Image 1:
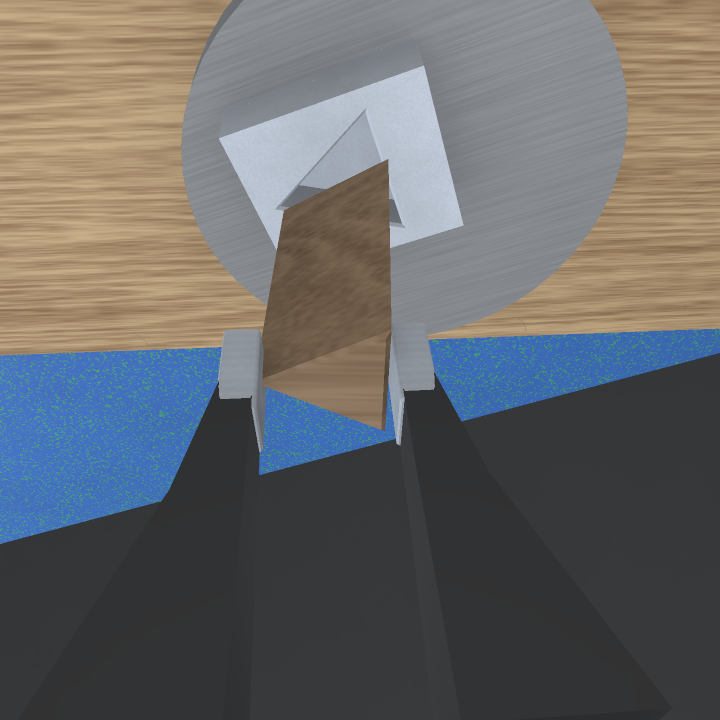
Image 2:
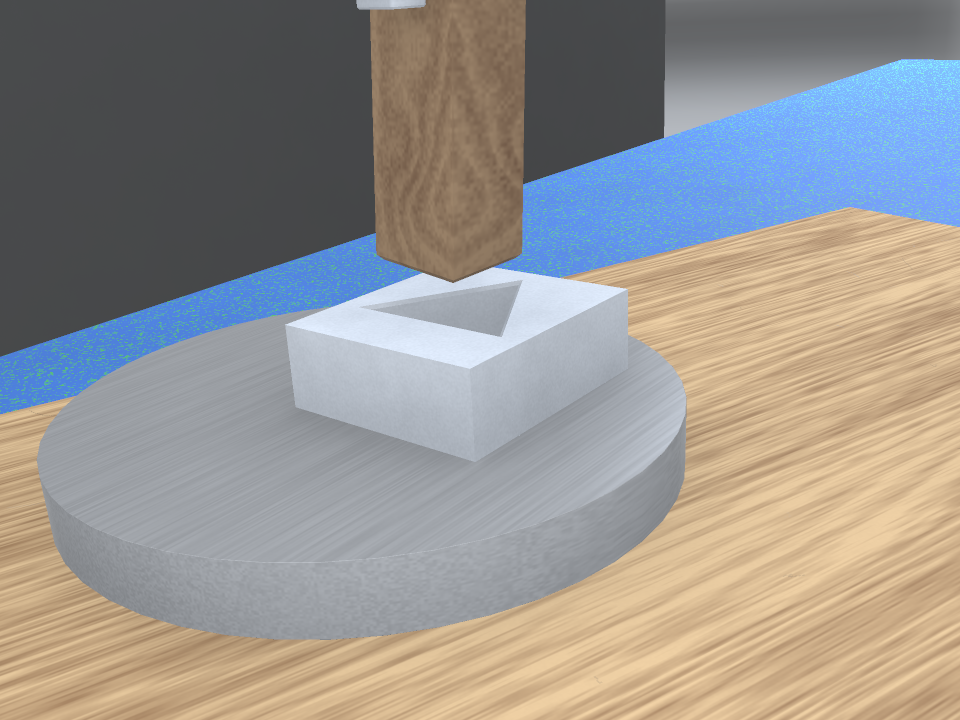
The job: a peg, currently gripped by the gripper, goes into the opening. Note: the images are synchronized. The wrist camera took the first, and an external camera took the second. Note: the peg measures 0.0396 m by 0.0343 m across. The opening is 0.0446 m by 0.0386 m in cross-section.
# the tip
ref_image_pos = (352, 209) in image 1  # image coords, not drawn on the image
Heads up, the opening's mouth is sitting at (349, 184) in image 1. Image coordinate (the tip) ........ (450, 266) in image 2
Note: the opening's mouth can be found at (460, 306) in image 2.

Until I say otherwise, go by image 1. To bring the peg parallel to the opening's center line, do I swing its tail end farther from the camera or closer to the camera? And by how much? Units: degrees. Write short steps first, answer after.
If it were straight, the peg would be seen about 33° from end-on
It's seen about 34° from end-on
Its tail end leans 34 - 33 = 1° farther from the camera, so its tip points closer to the camera
Answer: 1° closer

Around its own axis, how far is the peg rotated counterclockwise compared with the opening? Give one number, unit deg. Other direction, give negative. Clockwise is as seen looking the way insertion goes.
-18

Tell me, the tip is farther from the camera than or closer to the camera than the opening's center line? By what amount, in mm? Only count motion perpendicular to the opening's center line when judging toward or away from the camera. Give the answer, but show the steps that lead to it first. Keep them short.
Image 1: tip at (352, 209), opening at (349, 184)
Image 2: tip at (450, 266), opening at (460, 306)
Let g be the gap along the axis, d the offset away from image 1's camera, and s the offset to the right in image 1
s ≈ 0.0 mm
In image 1 it looks 8.1 mm out along the axis: 0.51 g + 0.86 d = 8.1
In image 2 it looks 10.6 mm out along the axis: 0.95 g + 0.24 d - 0.18 s = 10.6
Solving: g = 10.3 mm, d = 3.3 mm
Answer: 3.3 mm farther
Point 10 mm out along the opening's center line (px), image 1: (351, 200)
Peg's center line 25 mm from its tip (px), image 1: (349, 256)
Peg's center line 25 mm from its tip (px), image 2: (450, 169)
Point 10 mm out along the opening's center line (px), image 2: (458, 269)
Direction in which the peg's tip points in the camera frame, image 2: [0.00, 0.96, 0.28]
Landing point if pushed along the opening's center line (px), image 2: (453, 303)
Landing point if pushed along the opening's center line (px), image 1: (350, 193)
